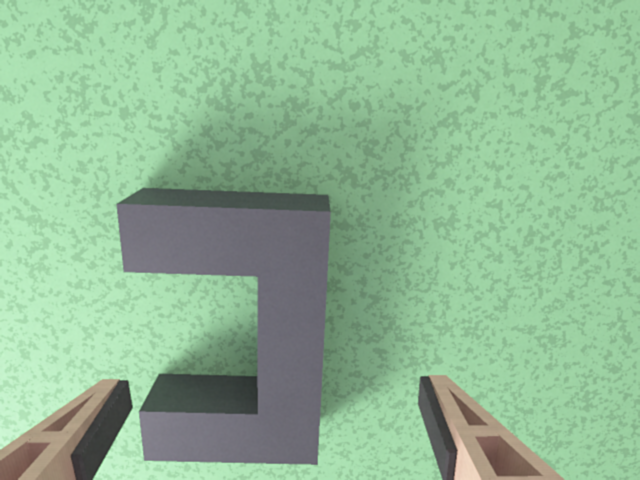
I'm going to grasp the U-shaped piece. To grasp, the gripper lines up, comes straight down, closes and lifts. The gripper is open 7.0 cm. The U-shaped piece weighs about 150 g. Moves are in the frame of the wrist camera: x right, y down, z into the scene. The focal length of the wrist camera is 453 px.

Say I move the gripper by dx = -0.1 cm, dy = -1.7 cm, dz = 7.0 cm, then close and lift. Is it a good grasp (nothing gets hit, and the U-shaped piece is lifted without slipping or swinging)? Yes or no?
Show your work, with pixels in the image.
Open fingertips: (201, 291) and (376, 289)
Their height above the table: 2.4 cm
Way in: clear.
The fingers overlap it by 0.3 cm from their tips.
Width at the pads: 2.6 cm
Once gripped, the pads press on it head-on.
Weight: about 150 g
Center of mass: (250, 332), 3.2 cm horizontally from the middle of where it's gripped
The pads can hold that.
Answer: Yes

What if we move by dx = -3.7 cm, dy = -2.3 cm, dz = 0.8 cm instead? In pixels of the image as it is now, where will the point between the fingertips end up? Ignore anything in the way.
(137, 293)

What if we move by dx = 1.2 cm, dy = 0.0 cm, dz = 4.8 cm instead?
(324, 345)

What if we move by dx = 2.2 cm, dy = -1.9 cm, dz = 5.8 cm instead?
(349, 289)

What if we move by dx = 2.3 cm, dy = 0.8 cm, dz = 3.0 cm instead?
(359, 385)

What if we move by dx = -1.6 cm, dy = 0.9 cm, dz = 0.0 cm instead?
(211, 427)
